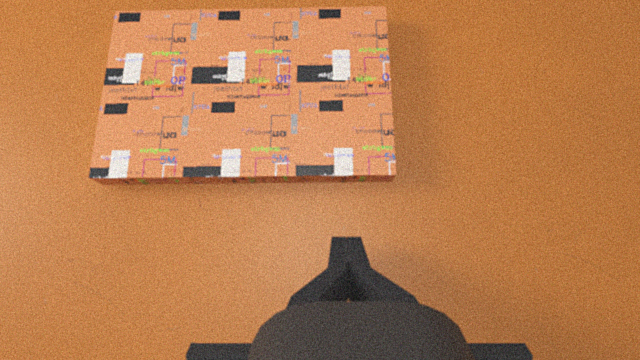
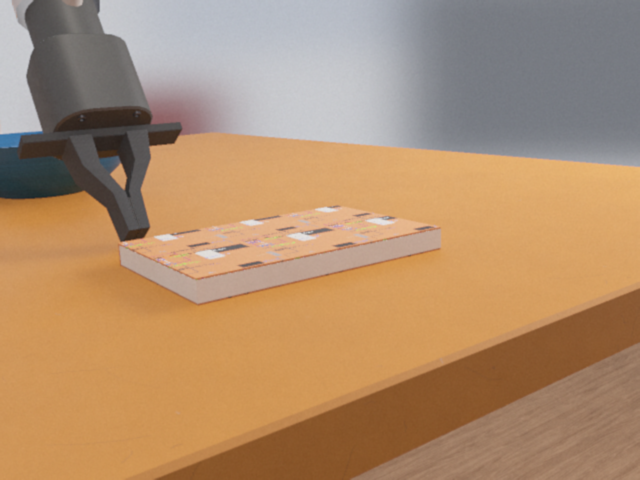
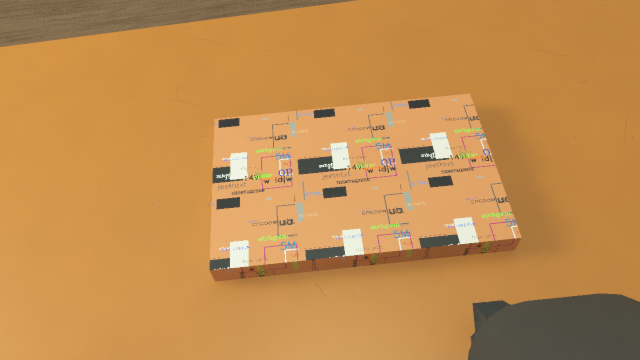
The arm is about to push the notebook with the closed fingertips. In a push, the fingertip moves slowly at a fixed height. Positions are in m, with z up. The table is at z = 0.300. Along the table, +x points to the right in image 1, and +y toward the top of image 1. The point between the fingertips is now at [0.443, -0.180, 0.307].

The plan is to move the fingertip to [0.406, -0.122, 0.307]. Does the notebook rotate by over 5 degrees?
No.
